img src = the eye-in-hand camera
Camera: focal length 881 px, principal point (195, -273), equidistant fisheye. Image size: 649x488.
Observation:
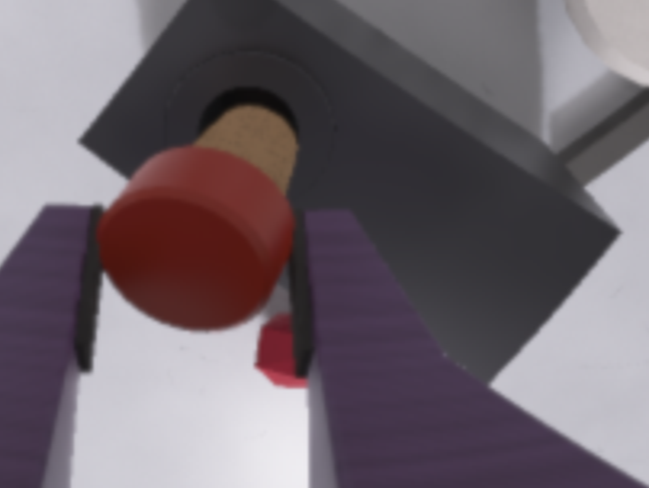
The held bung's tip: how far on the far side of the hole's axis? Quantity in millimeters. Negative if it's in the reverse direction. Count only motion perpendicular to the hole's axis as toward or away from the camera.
-3.3

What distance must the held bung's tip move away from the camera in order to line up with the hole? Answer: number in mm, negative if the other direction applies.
+3.3

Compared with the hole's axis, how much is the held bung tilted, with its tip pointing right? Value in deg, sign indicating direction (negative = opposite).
+7

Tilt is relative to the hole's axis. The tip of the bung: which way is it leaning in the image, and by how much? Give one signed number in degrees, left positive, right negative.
-7°

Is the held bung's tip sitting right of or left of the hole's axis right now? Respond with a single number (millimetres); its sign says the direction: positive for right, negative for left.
+1.5

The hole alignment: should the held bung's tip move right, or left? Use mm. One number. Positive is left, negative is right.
+1.5

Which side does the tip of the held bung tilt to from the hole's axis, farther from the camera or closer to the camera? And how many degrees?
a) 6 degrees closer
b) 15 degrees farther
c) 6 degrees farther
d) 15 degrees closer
d

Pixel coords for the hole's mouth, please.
(248, 133)

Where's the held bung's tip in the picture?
(254, 144)

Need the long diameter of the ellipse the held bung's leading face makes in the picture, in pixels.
85

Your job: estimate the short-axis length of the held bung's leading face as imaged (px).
70

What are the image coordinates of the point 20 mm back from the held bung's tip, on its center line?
(215, 210)

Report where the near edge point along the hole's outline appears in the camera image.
(261, 87)

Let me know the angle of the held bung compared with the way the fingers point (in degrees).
26

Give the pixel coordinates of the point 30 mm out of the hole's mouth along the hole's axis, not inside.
(230, 190)

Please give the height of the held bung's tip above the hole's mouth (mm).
15.8

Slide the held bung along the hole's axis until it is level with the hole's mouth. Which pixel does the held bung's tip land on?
(261, 118)
